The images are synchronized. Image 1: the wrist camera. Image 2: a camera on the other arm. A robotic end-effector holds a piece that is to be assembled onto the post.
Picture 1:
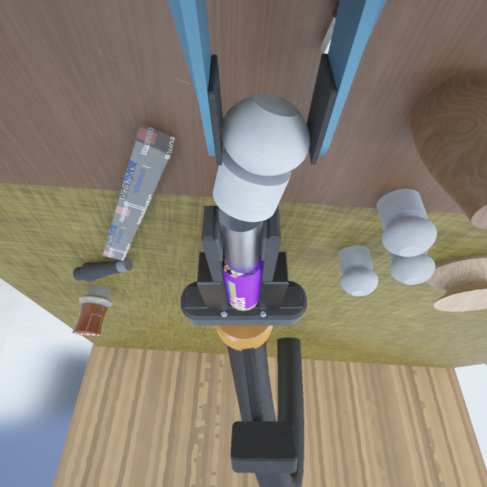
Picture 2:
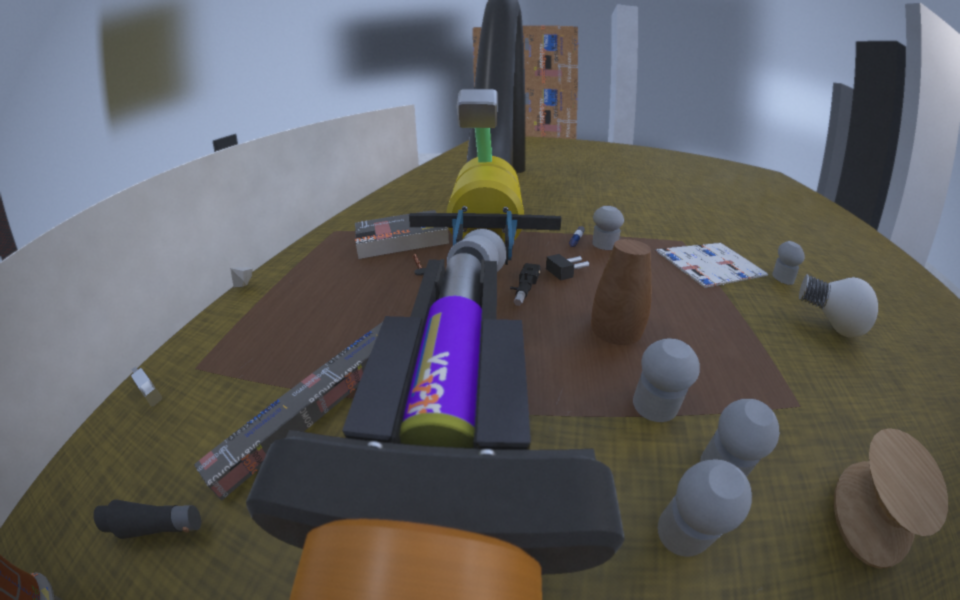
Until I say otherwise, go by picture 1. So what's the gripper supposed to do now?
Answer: Tilt the piece's tail end 15° to the left and 14° toward the viewer, pivoting on its leading end. Shift the piece 1.9 mm to the left and 1.0 mm toward the viewer. Then push it straight on.
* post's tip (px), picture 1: (241, 212)
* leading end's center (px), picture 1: (244, 199)
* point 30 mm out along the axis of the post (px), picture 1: (239, 168)
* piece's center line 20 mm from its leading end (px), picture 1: (257, 161)
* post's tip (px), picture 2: (464, 269)
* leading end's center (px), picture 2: (468, 263)
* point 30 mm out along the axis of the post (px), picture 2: (467, 247)
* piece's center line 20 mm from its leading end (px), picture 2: (477, 256)
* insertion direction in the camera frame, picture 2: [-0.04, 0.56, -0.83]
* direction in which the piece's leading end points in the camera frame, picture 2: [-0.30, 0.33, -0.90]
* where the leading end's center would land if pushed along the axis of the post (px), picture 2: (467, 270)
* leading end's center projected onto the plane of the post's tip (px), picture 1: (244, 210)
